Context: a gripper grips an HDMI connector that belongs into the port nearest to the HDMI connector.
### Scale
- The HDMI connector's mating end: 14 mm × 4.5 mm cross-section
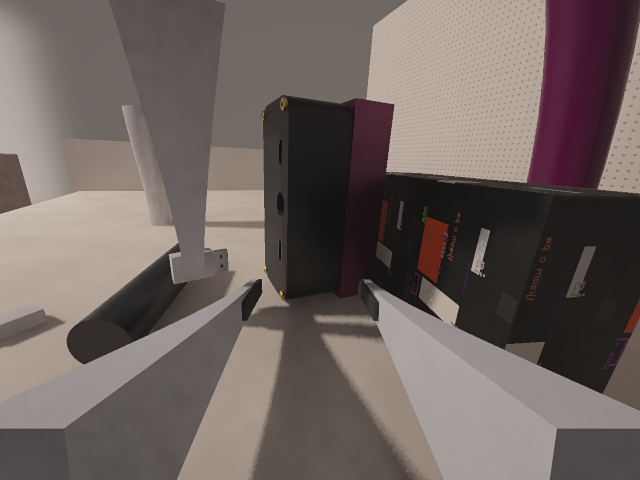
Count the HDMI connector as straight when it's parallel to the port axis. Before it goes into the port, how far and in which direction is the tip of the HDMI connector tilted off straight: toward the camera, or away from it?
11° away from the camera
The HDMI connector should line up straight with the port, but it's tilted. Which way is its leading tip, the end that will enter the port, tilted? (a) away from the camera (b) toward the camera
a
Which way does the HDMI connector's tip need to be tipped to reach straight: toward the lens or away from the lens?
Toward the lens, by 11°.
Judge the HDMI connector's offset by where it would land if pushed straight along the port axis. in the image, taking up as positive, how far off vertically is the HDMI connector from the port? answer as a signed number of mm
-1.5 mm
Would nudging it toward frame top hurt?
No
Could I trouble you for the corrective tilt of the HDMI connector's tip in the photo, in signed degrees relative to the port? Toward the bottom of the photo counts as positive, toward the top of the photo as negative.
+4°
